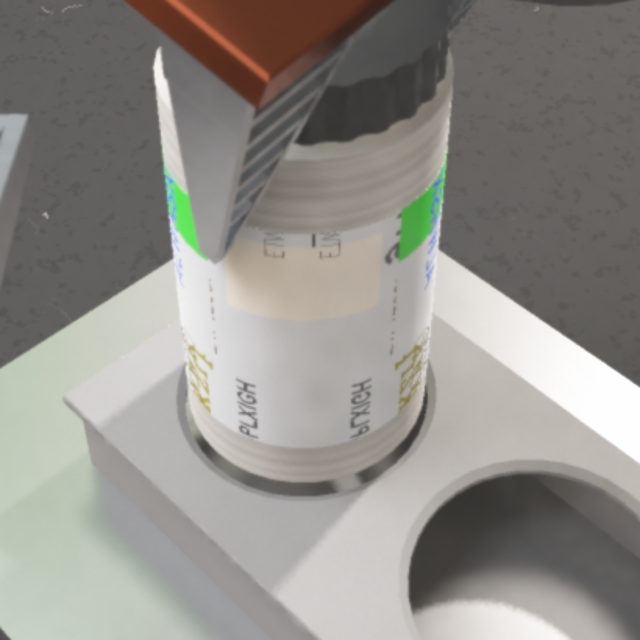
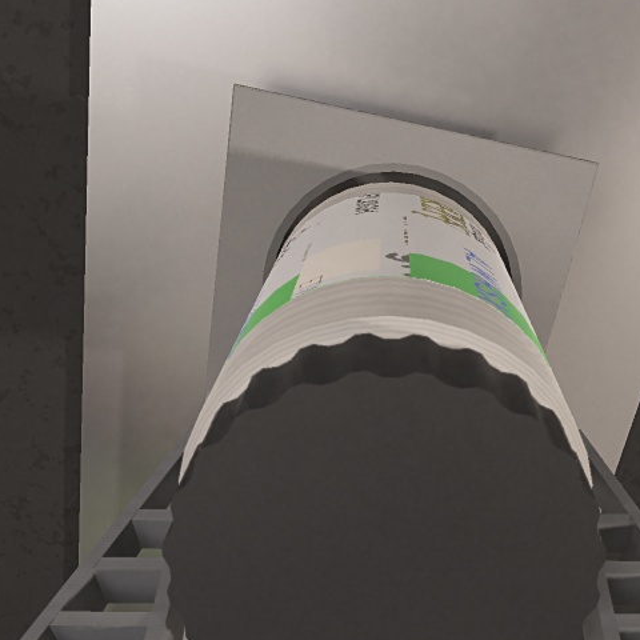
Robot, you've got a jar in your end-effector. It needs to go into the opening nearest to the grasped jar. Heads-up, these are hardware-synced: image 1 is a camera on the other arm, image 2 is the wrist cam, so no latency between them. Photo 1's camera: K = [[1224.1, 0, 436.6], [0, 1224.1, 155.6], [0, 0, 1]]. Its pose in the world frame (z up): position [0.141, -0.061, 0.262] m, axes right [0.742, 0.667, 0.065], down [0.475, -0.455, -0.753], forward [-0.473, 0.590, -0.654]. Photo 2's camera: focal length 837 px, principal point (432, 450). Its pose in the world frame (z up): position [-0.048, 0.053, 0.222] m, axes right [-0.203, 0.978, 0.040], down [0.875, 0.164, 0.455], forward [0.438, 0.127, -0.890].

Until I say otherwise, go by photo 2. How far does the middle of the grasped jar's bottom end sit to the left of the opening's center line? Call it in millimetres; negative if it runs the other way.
0.5
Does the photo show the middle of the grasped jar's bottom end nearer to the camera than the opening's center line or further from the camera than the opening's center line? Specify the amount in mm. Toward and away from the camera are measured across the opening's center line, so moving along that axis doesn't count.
further, 0.4 mm
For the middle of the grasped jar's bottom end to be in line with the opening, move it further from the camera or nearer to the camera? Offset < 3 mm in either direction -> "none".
none
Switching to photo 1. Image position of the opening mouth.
(307, 389)
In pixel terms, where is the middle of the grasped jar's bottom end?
(307, 387)
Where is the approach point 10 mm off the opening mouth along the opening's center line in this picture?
(307, 361)
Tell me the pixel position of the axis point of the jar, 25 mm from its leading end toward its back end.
(307, 316)
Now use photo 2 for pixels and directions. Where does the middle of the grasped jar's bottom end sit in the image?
(390, 301)
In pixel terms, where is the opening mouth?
(393, 298)
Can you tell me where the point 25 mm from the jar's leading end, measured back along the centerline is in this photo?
(390, 337)
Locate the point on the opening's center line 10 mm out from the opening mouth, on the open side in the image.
(393, 311)
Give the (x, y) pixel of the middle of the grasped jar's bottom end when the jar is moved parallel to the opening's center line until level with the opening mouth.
(390, 299)
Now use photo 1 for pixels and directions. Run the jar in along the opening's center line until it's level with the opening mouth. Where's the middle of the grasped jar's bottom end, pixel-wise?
(307, 391)
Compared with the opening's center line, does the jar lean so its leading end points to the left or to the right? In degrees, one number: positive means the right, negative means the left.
0
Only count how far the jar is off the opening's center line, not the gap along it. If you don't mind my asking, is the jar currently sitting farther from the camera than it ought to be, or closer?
closer
